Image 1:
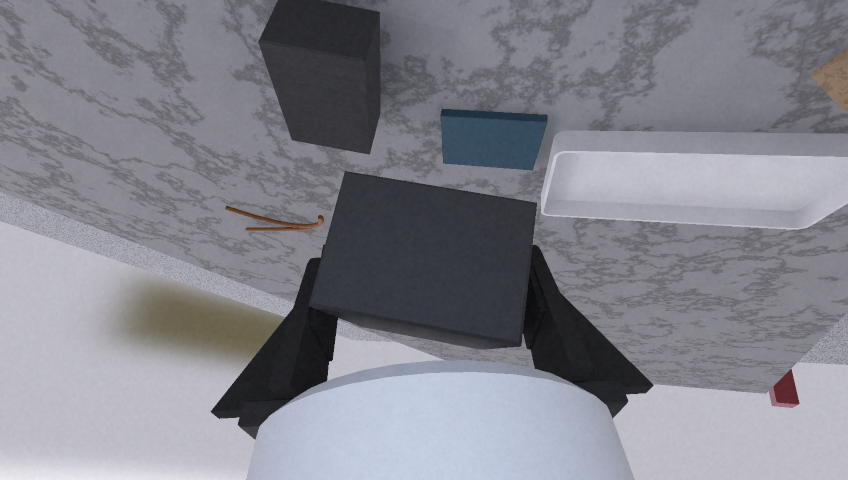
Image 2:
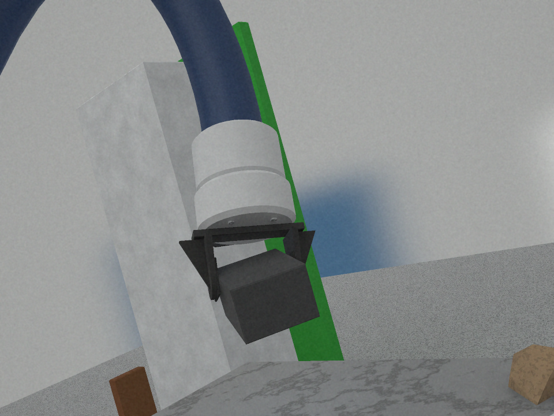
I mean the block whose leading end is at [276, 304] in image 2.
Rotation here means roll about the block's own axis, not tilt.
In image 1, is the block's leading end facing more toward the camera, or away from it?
away

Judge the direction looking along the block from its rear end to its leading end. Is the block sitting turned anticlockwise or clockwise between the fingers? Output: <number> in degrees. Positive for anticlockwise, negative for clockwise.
-14

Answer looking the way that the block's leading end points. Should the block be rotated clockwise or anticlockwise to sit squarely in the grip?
anticlockwise
